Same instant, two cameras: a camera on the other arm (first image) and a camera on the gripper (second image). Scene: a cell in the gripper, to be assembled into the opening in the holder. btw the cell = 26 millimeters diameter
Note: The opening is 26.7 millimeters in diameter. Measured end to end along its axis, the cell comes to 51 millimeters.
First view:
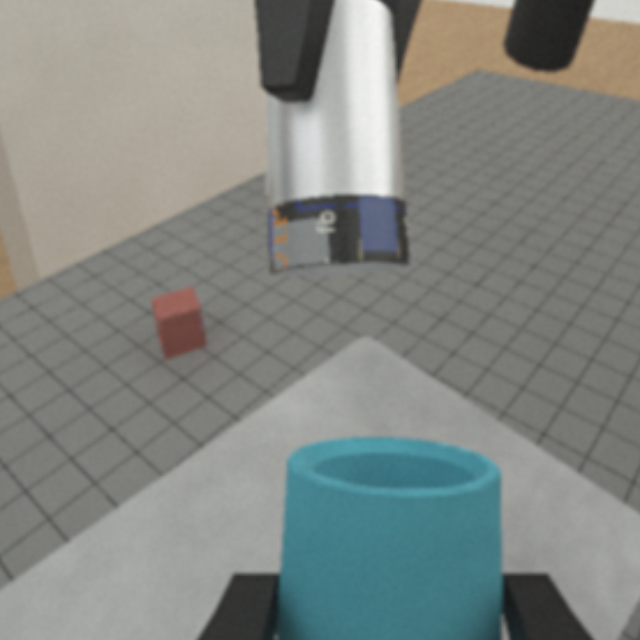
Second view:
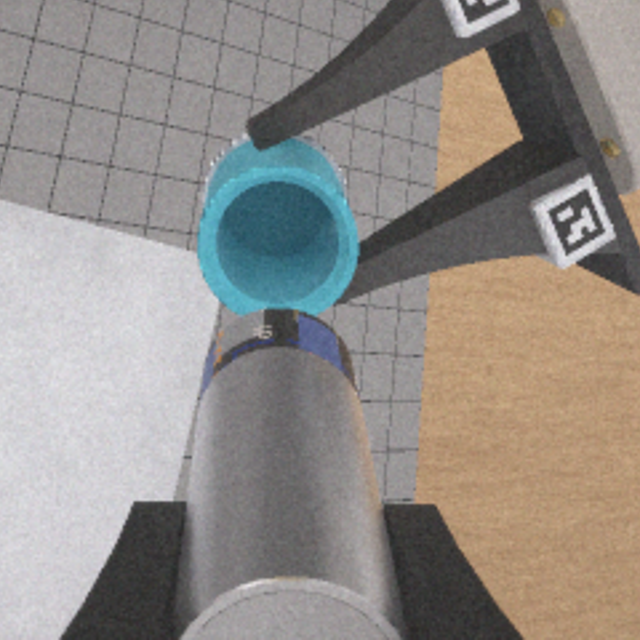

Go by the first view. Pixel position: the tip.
(340, 270)

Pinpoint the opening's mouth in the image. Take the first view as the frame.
(393, 460)

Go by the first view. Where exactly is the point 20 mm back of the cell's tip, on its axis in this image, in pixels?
(335, 164)

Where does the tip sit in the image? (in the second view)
(278, 376)

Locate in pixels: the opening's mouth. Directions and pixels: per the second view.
(277, 246)

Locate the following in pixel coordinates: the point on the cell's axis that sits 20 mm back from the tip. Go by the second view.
(281, 466)

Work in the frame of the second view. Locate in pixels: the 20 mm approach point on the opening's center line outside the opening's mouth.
(280, 285)

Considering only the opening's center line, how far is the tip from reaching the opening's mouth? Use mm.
30.2 mm

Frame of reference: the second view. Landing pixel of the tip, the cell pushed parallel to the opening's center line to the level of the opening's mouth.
(274, 299)

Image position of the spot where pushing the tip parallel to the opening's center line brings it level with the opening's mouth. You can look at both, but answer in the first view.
(331, 449)

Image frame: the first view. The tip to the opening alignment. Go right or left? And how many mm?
10.3 mm right

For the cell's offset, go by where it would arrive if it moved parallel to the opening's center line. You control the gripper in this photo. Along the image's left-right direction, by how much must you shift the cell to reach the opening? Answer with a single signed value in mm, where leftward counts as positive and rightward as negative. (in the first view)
-10.3 mm

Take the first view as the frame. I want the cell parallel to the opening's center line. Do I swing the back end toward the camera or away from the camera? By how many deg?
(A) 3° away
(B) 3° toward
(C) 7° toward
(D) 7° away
B

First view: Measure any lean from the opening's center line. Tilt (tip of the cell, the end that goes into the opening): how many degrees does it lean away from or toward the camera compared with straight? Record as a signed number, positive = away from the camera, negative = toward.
-3°

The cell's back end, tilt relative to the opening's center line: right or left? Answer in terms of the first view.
Left

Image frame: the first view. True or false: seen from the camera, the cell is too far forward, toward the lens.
False

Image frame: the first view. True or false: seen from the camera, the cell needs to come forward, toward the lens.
True
